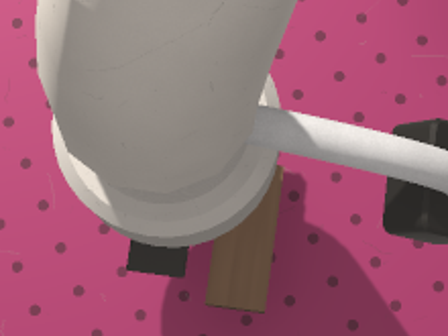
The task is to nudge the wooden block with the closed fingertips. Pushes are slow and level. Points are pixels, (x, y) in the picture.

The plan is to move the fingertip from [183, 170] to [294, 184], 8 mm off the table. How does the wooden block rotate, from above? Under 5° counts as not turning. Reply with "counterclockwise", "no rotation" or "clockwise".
clockwise
